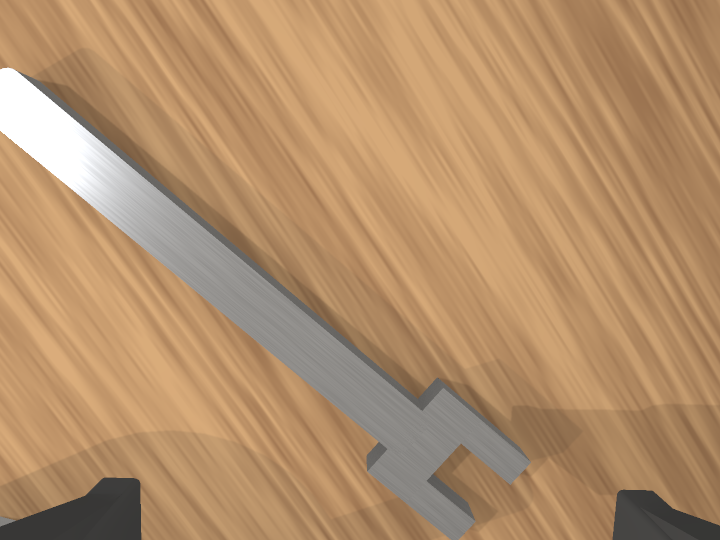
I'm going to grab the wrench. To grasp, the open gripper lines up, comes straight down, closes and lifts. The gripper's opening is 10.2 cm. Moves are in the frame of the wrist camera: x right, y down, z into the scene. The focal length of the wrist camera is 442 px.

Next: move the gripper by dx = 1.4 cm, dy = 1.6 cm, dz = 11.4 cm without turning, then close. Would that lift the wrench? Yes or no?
No

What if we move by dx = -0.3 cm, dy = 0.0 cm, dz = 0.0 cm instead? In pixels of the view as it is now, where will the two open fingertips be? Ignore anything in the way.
[128, 510] and [600, 521]

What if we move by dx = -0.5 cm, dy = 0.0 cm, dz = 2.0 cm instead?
[159, 469] and [549, 478]

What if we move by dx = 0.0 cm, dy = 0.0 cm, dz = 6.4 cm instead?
[230, 413] and [511, 420]
